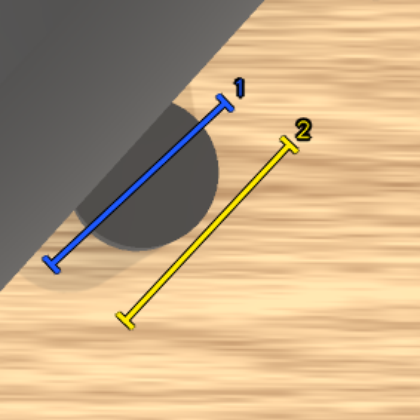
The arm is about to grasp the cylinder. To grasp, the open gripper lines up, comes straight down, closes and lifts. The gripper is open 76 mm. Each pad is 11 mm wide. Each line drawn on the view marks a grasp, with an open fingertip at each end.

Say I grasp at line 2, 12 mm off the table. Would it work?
No.
